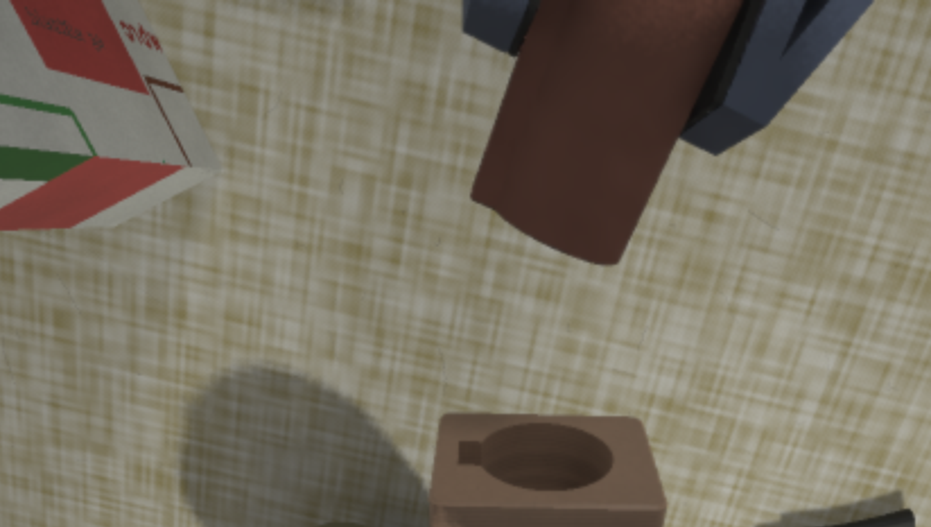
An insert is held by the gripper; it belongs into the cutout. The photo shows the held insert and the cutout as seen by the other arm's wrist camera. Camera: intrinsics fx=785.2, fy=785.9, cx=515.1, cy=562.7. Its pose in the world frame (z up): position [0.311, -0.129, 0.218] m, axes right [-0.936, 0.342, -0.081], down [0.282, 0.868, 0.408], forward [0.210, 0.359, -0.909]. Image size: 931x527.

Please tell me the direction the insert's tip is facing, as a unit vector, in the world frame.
[0.68, 0.71, -0.16]
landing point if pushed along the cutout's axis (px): x=542, y=446

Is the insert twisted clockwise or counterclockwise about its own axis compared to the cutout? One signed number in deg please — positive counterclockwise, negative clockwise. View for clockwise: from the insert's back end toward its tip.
0.0

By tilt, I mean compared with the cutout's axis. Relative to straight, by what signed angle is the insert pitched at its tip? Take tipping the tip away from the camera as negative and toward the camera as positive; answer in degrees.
+2.8°
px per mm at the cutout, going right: 8.9

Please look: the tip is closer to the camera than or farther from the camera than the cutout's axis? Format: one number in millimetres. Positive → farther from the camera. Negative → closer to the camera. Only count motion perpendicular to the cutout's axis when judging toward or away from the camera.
+2

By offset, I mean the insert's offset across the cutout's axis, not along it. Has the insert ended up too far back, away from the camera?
Yes
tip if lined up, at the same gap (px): x=558, y=239
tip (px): x=555, y=233
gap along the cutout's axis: 23 mm

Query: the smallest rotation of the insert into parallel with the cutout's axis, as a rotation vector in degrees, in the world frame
[-1, 5, 20]

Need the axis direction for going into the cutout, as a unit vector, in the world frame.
[0.38, 0.90, -0.22]
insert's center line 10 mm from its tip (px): x=601, y=124

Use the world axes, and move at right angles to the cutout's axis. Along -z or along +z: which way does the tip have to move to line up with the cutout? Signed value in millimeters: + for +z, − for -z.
+2
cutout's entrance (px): x=545, y=454
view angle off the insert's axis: 79.0 deg
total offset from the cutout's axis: 2 mm
